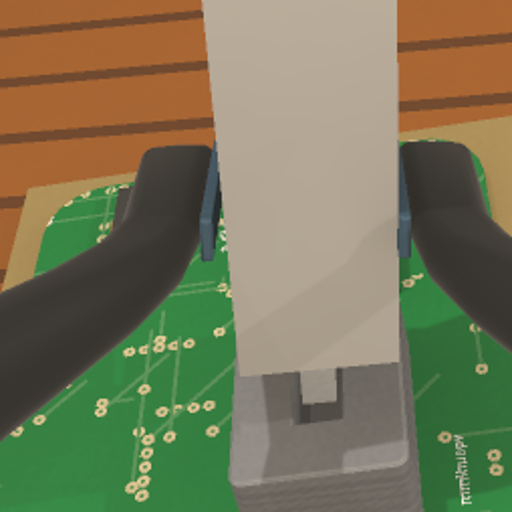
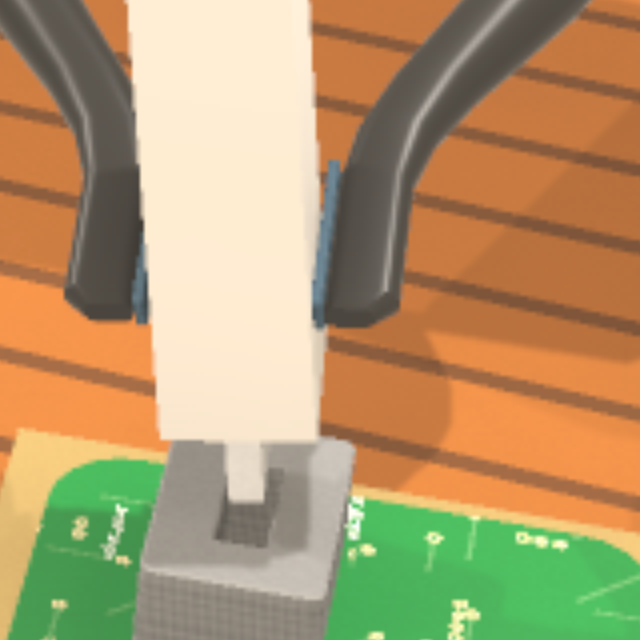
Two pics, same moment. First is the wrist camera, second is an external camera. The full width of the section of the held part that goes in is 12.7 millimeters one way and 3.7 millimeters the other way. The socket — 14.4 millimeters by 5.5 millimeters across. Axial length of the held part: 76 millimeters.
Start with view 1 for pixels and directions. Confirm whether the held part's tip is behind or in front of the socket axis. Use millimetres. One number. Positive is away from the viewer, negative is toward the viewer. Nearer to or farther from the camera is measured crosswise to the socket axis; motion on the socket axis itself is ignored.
-1.6
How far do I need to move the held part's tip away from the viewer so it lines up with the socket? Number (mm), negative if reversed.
1.6
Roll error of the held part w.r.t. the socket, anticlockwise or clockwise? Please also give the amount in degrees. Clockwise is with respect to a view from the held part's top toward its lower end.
anticlockwise, 4 degrees
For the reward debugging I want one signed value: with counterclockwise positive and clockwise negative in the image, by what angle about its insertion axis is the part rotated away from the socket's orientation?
4°
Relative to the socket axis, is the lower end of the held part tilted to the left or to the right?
left
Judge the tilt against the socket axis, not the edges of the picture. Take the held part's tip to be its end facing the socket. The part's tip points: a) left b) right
a
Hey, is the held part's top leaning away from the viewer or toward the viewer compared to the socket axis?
toward
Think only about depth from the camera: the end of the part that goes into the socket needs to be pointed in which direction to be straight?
Toward the camera
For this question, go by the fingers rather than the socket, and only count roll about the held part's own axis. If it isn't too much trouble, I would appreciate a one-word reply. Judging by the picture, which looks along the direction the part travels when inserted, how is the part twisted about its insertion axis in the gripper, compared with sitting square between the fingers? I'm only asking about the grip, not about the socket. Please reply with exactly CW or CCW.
CCW
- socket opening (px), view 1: (316, 369)
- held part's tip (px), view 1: (315, 359)
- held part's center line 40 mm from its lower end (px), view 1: (299, 73)
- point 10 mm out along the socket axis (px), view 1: (300, 307)
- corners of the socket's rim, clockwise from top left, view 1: (293, 325), (338, 319), (341, 417), (292, 423)
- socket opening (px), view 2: (249, 502)
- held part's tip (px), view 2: (250, 468)
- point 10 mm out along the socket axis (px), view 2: (258, 426)
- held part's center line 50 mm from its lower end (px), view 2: (223, 63)
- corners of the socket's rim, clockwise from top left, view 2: (233, 458), (284, 467), (266, 547), (214, 538)
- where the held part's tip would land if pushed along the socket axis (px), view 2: (247, 493)
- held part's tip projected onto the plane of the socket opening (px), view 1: (320, 379)
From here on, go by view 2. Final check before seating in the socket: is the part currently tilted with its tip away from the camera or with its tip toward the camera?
It is tilted with its tip 2° toward the camera.
